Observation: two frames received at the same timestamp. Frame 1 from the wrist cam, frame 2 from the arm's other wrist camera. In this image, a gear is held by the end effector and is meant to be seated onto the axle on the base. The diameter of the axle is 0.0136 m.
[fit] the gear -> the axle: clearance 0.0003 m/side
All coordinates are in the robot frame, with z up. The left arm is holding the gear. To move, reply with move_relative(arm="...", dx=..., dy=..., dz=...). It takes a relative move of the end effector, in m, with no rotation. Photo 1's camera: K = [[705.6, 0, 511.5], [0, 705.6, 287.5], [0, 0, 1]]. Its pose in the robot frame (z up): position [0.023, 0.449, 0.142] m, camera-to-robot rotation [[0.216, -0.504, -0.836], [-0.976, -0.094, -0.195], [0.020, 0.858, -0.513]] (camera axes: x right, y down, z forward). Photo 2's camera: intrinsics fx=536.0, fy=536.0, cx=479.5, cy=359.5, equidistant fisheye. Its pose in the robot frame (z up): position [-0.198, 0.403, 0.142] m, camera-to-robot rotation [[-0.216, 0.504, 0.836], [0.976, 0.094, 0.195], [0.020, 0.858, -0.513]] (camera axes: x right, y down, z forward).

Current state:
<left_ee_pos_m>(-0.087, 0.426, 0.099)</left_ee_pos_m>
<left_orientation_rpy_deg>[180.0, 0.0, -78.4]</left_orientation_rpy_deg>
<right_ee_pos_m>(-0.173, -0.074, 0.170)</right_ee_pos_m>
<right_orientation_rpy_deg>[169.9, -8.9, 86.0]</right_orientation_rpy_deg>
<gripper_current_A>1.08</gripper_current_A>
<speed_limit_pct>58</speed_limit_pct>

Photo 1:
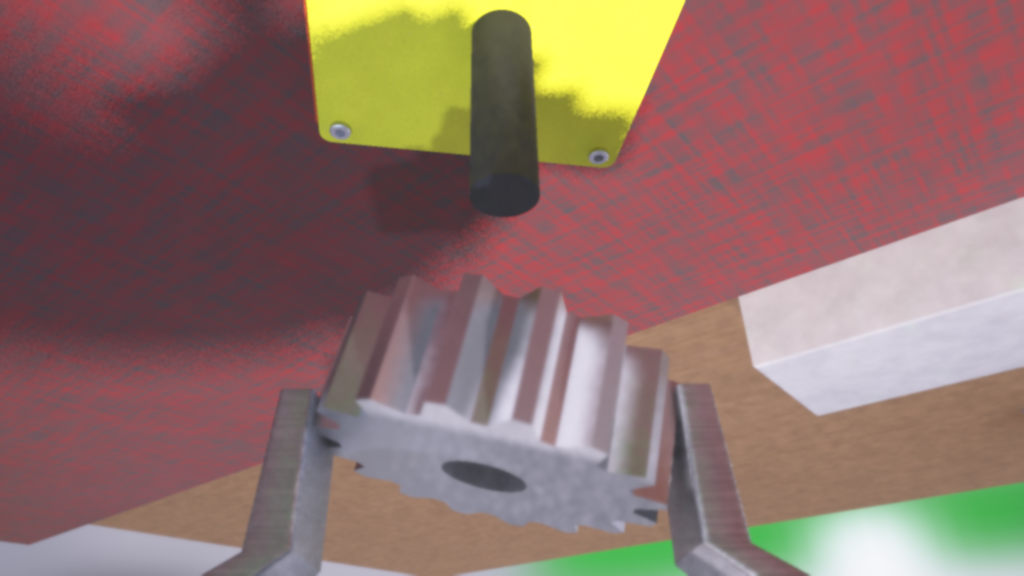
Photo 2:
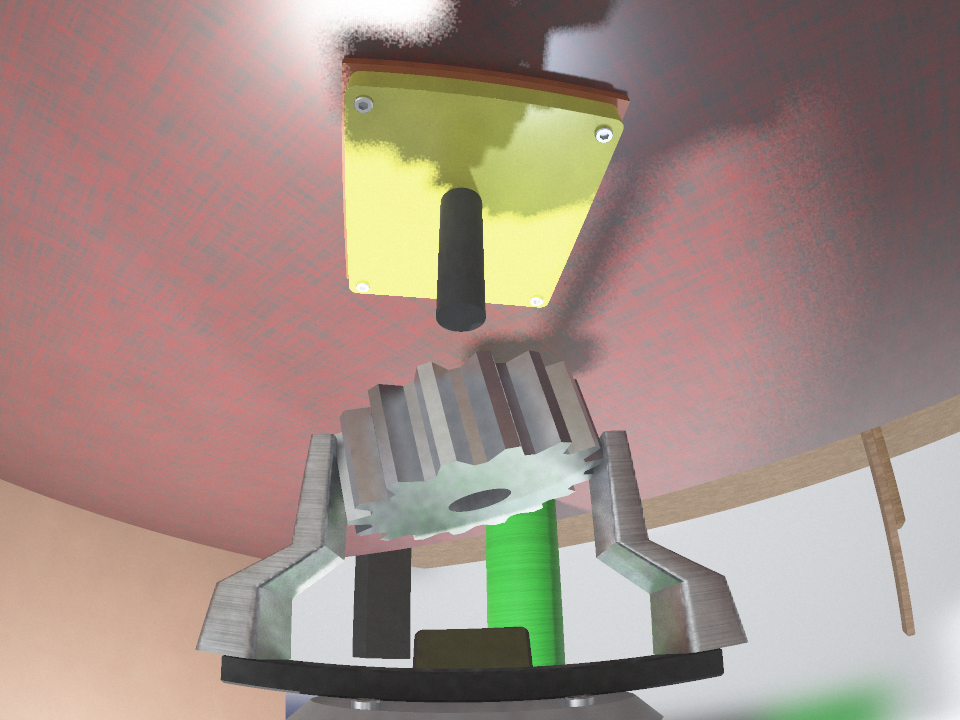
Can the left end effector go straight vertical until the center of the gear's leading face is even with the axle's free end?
move_relative(arm="left", dx=0.000, dy=0.000, dz=-0.033)
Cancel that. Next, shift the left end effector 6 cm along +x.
move_relative(arm="left", dx=0.060, dy=0.000, dz=0.000)
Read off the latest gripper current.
1.08 A
